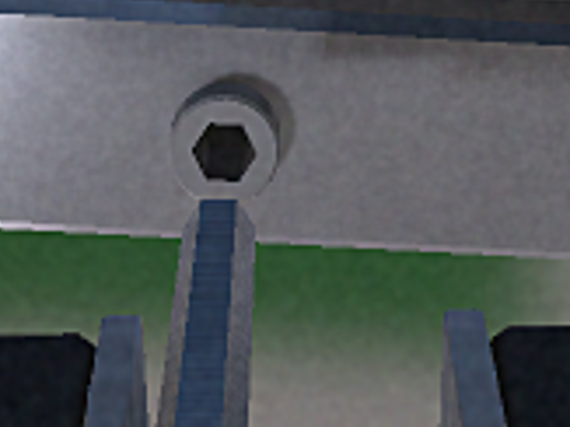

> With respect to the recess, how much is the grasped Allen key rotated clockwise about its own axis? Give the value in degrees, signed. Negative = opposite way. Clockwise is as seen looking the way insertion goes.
-4
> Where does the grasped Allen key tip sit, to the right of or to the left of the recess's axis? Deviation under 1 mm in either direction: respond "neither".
neither
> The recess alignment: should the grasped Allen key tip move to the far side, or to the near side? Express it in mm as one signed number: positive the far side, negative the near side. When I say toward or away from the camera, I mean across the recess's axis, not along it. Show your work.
Leading end at (219, 225), recess at (224, 152)
Gap along the axis ≈ 19.8 mm
Pushed straight in, it lands at (228, 116)
Its miss has a component of 36.2 px to the near side
Scale that way ≈ 9.91 px/mm
Offset = 36.2 / 9.91 = 3.7 mm
Final answer: 3.7
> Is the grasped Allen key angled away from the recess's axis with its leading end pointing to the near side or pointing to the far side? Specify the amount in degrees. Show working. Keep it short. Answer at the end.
Leading end at (219, 225)
10 mm back along its center line: (211, 314)
If it were straight, that would be at (213, 301)
The difference has a component of 13.3 px to the far side
At about 13.53 px/mm, that's 13.3 / 13.53 = 1.0 mm
Its back end leans asin(1.0 / 10) = 6° that way, so its leading end points to the near side
Final answer: near side, 6 degrees
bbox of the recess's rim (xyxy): [193, 123, 255, 181]
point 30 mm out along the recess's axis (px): (206, 352)
